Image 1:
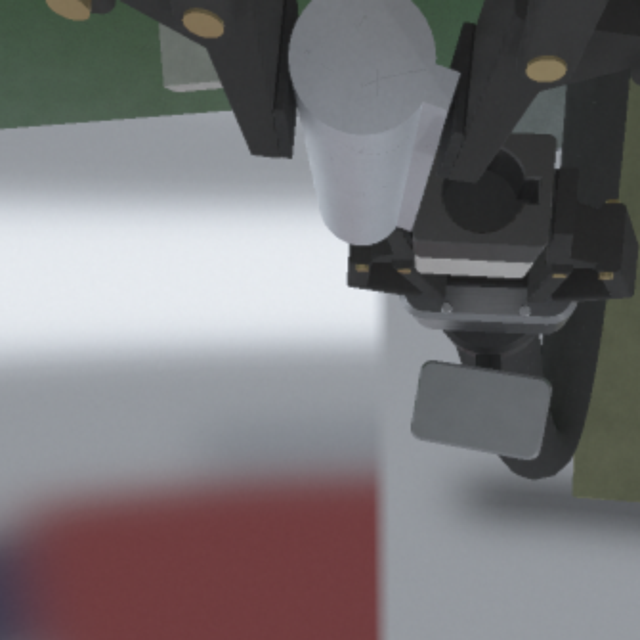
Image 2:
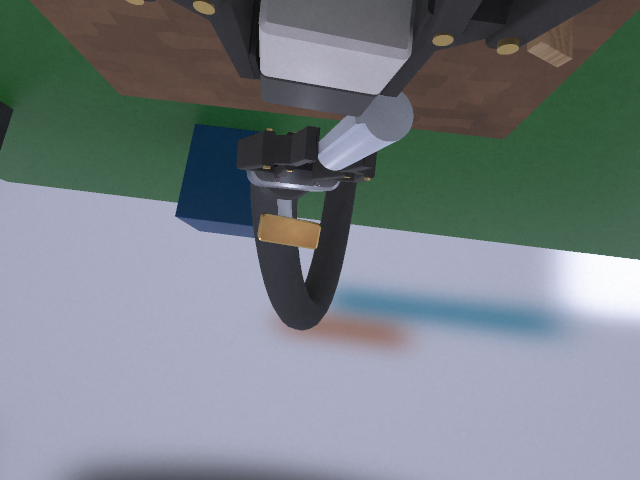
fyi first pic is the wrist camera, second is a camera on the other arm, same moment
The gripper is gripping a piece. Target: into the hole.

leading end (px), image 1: (361, 201)
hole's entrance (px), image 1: (483, 188)
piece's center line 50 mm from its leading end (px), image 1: (361, 125)
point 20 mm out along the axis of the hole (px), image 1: (490, 162)
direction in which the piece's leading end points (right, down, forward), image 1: [-0.02, -0.08, 1.00]
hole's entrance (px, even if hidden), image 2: (316, 68)
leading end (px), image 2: (388, 113)
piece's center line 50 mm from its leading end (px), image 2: (348, 142)
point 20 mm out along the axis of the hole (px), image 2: (309, 90)
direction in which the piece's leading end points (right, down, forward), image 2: [0.27, 0.03, -0.96]
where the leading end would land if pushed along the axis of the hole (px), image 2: (398, 105)
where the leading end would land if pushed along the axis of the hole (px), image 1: (365, 213)
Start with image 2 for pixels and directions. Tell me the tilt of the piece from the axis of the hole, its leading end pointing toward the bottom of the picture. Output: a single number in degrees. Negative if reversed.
0
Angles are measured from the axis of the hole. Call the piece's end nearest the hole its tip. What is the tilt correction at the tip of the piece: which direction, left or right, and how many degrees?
Left, 6°
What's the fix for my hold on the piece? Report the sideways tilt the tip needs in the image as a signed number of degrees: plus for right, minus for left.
-6°
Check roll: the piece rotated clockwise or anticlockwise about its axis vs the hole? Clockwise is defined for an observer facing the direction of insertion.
clockwise
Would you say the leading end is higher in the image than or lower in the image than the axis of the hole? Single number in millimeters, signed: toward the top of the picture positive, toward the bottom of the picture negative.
-11.1
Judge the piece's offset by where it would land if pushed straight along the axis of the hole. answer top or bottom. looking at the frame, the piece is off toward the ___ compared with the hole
bottom
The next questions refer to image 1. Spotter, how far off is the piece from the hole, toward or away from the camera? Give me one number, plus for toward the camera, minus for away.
+4.8 mm
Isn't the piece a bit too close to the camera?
Yes
